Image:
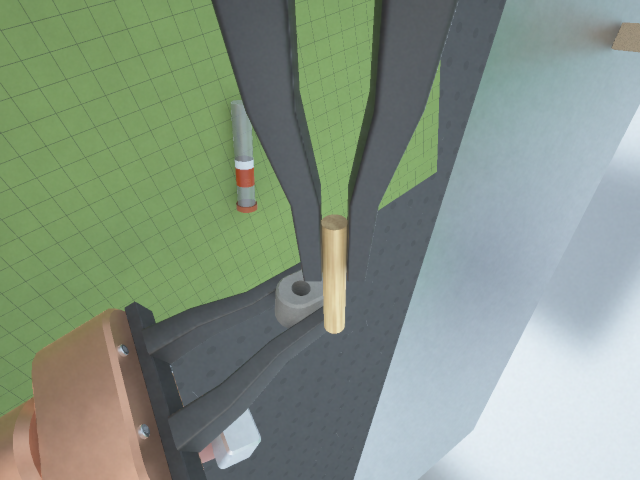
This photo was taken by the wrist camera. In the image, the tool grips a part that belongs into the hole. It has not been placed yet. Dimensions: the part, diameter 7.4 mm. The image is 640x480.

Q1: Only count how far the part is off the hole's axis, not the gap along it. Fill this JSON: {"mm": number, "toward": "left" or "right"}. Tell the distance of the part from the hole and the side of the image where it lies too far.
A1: {"mm": 15.1, "toward": "right"}
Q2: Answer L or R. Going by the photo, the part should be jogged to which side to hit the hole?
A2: L
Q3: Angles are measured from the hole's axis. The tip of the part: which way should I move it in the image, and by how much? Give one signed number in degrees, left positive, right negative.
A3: 9°
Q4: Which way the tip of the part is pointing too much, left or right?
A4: It points too much to the right.
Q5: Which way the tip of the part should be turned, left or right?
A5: It should be turned to the left.
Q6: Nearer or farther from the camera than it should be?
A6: nearer
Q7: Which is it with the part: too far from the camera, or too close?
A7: Too close to the camera, 18.1 mm.
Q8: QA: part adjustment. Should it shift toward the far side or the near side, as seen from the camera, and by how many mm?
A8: Far side, 18.1 mm
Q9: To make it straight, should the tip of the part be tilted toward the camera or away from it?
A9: The tip should be tilted 4° away from the camera.
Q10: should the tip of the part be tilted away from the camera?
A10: yes
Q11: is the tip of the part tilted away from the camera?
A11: no
